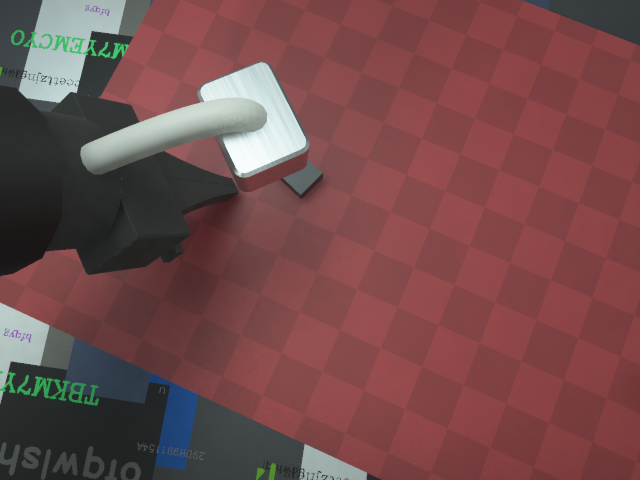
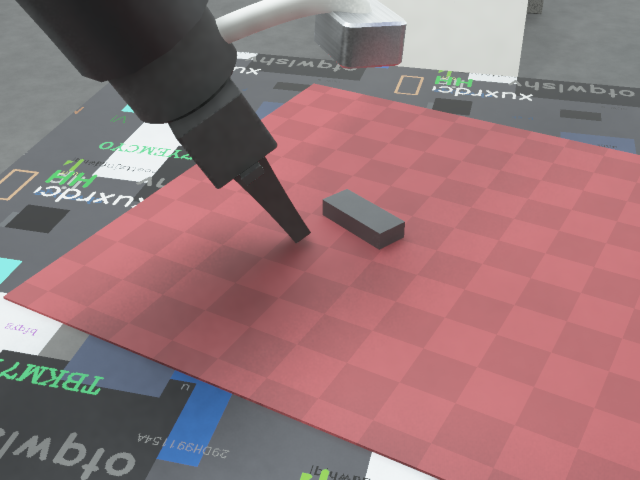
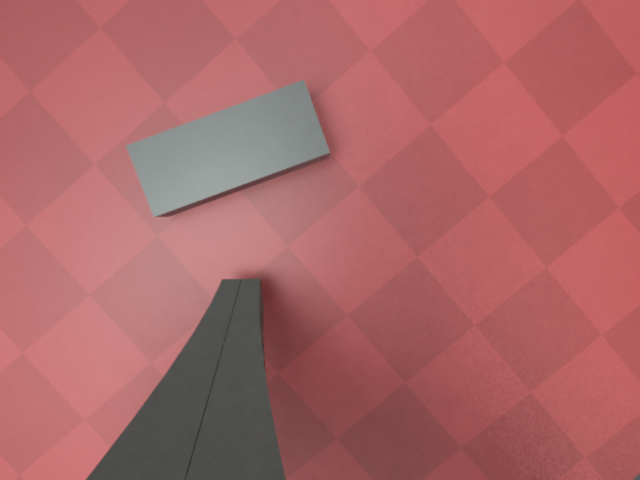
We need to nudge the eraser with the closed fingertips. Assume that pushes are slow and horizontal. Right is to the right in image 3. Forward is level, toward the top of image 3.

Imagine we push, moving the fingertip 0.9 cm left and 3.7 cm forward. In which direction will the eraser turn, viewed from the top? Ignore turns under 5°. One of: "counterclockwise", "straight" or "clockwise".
clockwise
